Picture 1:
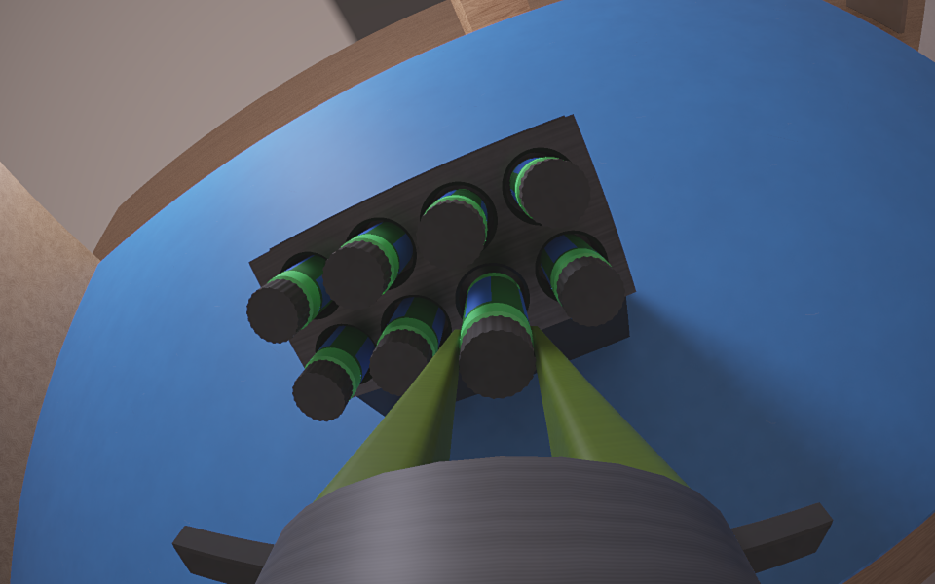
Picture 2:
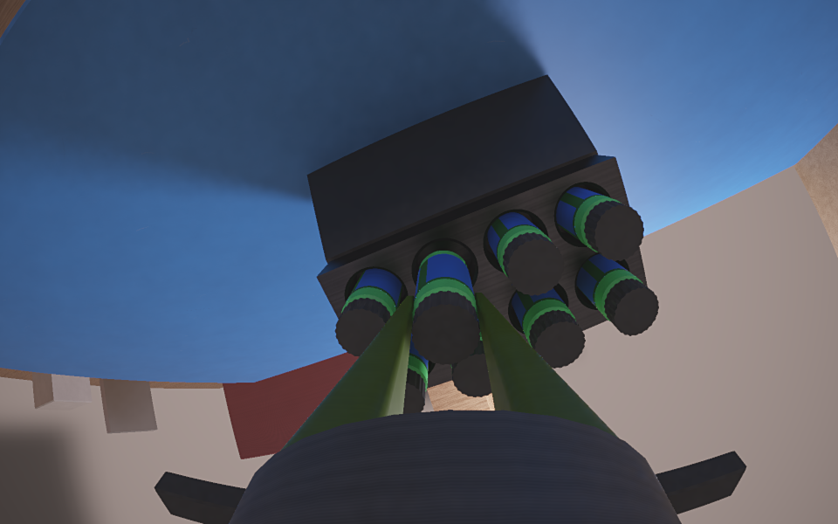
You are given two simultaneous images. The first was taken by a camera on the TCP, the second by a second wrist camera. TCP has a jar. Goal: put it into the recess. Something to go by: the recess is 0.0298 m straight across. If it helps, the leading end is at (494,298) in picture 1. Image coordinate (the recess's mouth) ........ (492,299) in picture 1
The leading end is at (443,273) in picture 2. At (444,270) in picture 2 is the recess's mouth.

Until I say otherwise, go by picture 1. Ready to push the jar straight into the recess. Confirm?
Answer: Yes. It's lined up and straight, so slide it straight in.
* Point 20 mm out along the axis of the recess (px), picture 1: (493,315)
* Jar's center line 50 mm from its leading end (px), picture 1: (496,345)
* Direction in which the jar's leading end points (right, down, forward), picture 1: [0.04, -0.29, 0.96]
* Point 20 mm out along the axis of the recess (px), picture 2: (445,285)
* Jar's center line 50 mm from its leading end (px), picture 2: (445,317)
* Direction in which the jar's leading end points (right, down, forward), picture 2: [0.05, -0.29, 0.96]
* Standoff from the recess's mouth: 1.4 mm
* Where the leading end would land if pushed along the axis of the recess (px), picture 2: (443,272)
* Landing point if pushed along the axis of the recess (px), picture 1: (494,297)
